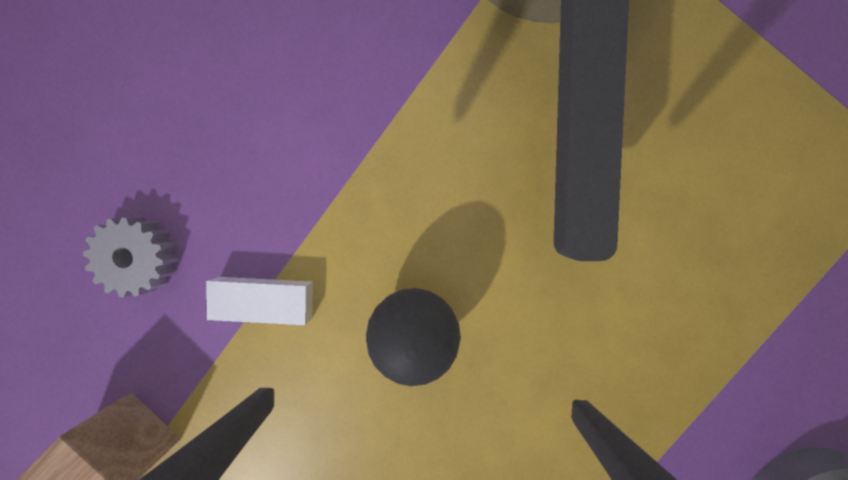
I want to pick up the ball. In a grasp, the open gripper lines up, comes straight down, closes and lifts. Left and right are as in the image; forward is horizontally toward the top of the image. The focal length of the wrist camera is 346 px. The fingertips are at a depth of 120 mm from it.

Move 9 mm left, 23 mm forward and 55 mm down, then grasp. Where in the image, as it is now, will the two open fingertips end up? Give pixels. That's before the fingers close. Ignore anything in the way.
(303, 293) and (509, 300)

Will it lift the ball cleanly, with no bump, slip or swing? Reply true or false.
false

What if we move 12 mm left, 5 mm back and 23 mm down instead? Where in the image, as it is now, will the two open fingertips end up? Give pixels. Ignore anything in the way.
(270, 377) and (518, 387)

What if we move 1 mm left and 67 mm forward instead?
(263, 204) and (576, 214)
